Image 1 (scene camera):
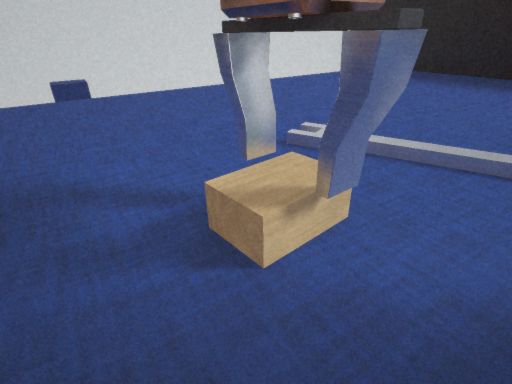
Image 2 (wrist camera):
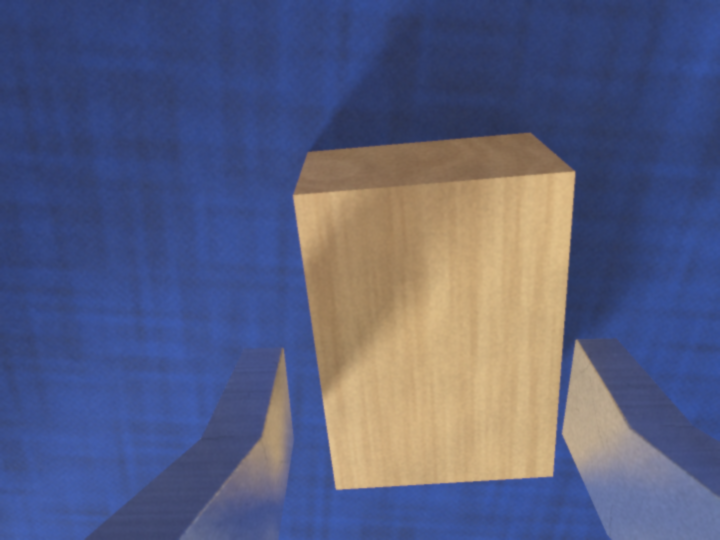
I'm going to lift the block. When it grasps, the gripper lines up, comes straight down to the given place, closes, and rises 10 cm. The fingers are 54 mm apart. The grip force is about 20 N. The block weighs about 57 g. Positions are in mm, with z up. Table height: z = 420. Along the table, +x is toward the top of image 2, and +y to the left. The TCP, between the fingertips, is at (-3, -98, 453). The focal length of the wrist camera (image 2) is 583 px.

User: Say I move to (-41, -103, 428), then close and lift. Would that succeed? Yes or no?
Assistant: No
